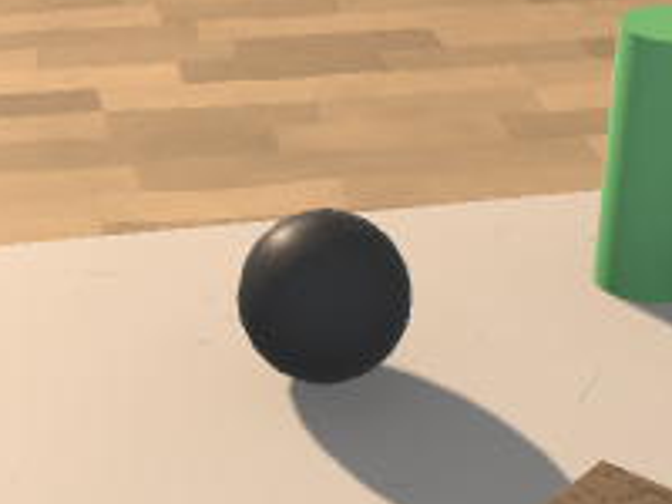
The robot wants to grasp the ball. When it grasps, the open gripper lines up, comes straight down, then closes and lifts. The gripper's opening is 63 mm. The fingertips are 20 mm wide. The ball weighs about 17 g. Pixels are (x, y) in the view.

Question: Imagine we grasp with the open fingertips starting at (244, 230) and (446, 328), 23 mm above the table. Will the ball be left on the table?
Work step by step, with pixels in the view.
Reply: Way in: clear.
The fingers overlap it by 15 mm from their tips.
Width at the pads: 36 mm
Once gripped, the pads press on it about 10° from head-on.
Weight: about 17 g
Center of mass: (324, 297), 4 mm horizontally from the middle of where it's gripped
The pads can hold that.
Answer: No
